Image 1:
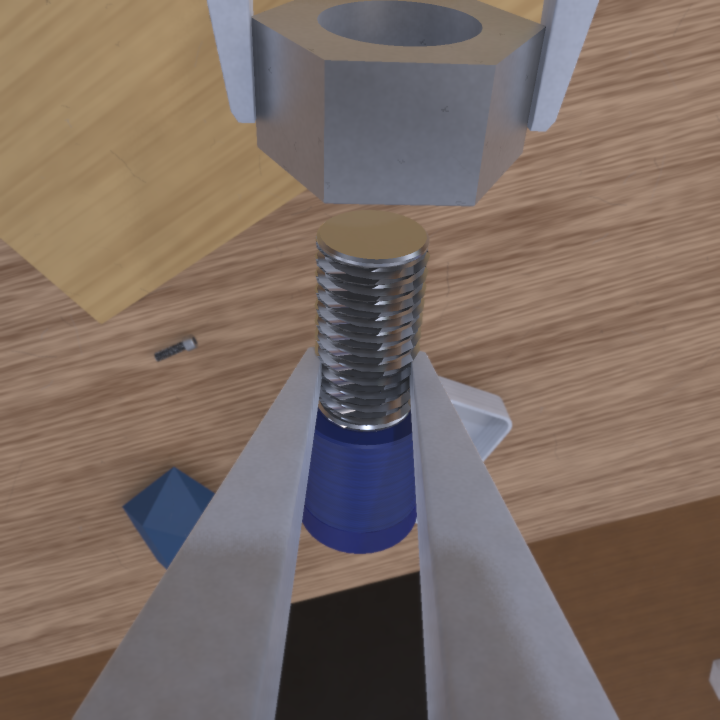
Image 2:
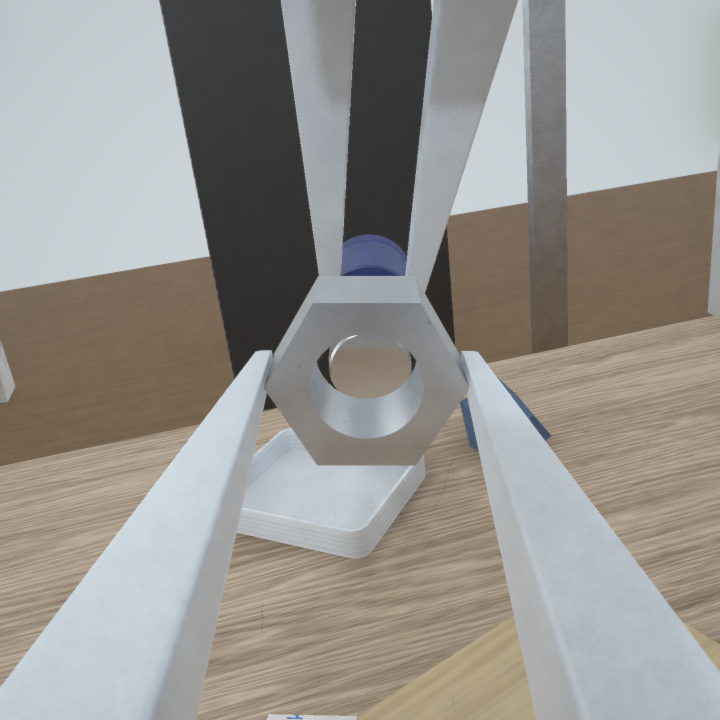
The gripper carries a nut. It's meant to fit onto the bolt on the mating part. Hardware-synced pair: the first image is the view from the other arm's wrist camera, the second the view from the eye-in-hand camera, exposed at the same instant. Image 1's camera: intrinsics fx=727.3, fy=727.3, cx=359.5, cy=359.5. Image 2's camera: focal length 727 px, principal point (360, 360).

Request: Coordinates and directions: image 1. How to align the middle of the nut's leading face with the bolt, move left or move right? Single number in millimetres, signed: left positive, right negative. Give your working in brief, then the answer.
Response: Leading end at (390, 151), bolt at (373, 233)
Gap along the axis ≈ 23.0 mm
Pushed straight on, it lands at (383, 271)
Its miss has a component of 11.9 px right
Scale that way ≈ 5.14 px/mm
Offset = 11.9 / 5.14 = 2.3 mm
So: +2.3
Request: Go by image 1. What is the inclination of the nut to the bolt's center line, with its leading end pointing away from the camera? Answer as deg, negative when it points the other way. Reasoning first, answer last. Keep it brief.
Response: If it were straight, the nut would be seen about 69° from end-on
It's seen about 67° from end-on
Its rear end leans 69 - 67 = 2° toward the camera, so its leading end points away from the camera
So: +2
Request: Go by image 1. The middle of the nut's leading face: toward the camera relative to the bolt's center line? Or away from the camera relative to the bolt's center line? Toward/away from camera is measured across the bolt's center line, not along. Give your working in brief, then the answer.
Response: Image 1: leading end at (390, 151), bolt at (373, 233)
Image 2: leading end at (366, 352), bolt at (370, 369)
Let g be the gap along the axis, d the offset away from image 1's camera, and s the offset to the right in image 1
s ≈ 2.3 mm
In image 1 it looks 13.5 mm out along the axis: 0.89 g + 0.45 d = 13.5
In image 2 it looks -4.0 mm out along the axis: 0.44 g + 0.9 d - 0.09 s = -4.0
Solving: g = 23.0 mm, d = -15.4 mm
So: Toward
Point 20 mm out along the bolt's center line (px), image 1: (378, 136)
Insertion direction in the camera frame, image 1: [-0.04, 0.80, 0.60]
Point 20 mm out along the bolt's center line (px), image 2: (370, 403)
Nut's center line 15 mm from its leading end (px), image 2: (366, 377)
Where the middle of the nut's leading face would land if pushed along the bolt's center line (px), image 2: (366, 317)
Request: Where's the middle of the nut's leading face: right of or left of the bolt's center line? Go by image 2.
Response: Left
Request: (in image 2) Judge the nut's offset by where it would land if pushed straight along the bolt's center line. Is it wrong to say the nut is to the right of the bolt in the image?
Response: Yes
